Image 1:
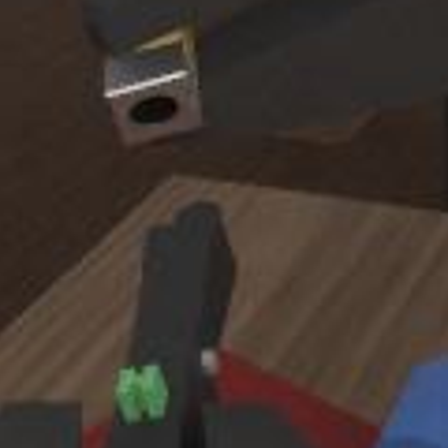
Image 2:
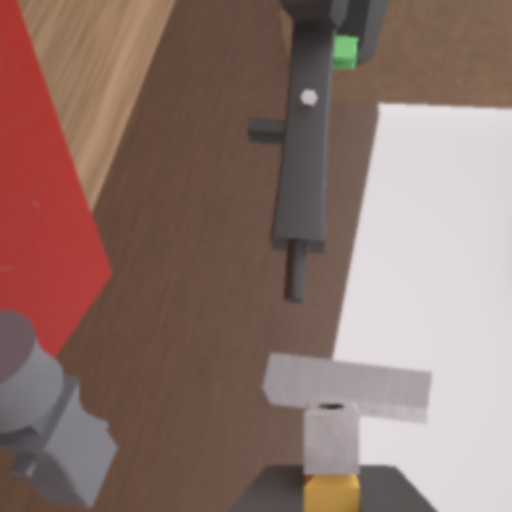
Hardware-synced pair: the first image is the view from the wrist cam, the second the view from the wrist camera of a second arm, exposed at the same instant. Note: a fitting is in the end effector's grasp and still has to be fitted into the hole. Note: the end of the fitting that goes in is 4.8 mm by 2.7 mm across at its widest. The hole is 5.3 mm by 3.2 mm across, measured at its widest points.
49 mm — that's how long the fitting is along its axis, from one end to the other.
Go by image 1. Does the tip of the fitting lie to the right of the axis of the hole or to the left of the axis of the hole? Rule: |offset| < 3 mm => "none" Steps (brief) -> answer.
Tip at (199,212), hole at (153,111)
Gap along the axis ≈ 14.5 mm
Pushed straight in, it lands at (192,142)
Its miss has a component of 36.3 px right
Scale that way ≈ 8.96 px/mm
Offset = 36.3 / 8.96 = 4.1 mm
Final answer: Right
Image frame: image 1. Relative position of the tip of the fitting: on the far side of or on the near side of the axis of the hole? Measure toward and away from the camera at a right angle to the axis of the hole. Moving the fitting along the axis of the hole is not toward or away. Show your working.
Image 1: tip at (199,212), hole at (153,111)
Image 2: tip at (293,300), hole at (331,406)
Let g be the gap along the axis, d the offset away from image 1's camera, and s the offset to the right in image 1
s ≈ 4.1 mm
In image 1 it looks 10.6 mm out along the axis: 0.48 g + 0.88 d - 0.03 s = 10.6
In image 2 it looks 13.9 mm out along the axis: 0.99 g + 0.03 d - 0.14 s = 13.9
Solving: g = 14.5 mm, d = 4.3 mm
Final answer: Far side
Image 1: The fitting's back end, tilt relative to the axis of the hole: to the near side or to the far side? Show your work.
If it were straight, the fitting would be seen about 33° from end-on
It's seen about 31° from end-on
Its back end leans 33 - 31 = 2° to the near side, so its tip points to the far side
Final answer: Near side
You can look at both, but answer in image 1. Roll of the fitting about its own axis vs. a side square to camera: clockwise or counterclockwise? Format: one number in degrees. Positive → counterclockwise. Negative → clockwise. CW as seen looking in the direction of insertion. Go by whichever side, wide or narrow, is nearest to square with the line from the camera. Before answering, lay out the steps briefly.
Across its tip, its midline runs from (177,217) to (221,208)
Square to the camera, that would run from (176,208) to (222,217)
So it's rolled about 25° counterclockwise
Final answer: 25
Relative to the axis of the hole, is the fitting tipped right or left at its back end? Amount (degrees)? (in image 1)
Left, 8°
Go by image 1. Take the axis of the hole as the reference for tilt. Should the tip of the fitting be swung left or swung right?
It should be swung left.
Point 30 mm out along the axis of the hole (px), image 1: (160,269)
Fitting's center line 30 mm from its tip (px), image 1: (165,400)
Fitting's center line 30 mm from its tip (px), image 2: (310,80)
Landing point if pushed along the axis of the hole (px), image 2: (293,409)
